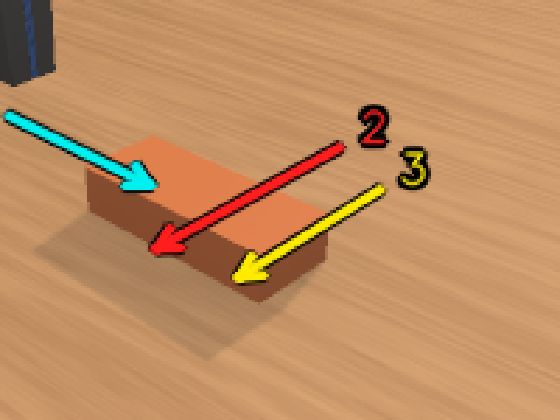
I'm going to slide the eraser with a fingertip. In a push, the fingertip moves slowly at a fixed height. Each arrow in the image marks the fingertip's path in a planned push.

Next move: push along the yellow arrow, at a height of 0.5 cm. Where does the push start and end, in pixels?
From (380, 189) to (238, 277)

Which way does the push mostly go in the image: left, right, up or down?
left

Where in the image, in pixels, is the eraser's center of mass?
(201, 211)

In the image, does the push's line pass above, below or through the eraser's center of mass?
Below it

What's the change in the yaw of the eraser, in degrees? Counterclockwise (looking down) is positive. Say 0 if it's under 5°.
-49
